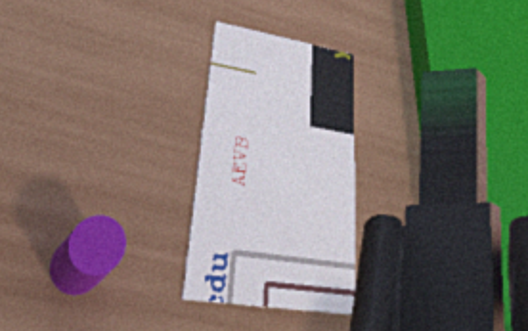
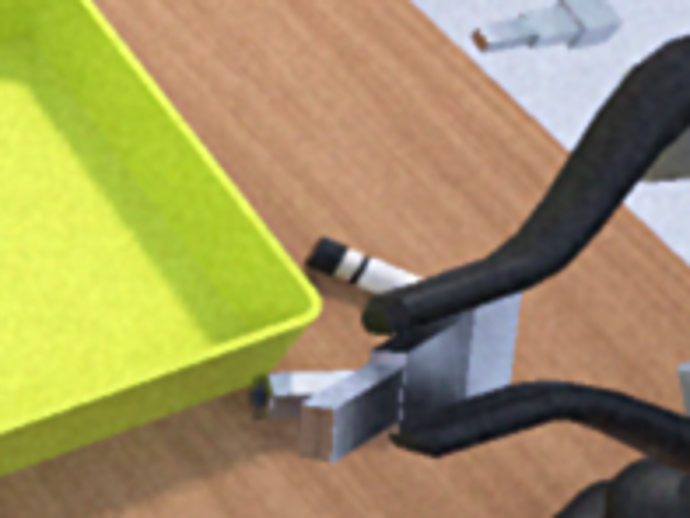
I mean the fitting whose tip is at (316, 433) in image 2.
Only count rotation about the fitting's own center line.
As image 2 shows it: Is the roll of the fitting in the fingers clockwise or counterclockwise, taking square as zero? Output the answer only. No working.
Clockwise

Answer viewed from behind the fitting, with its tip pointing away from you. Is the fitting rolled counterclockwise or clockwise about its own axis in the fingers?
Counterclockwise
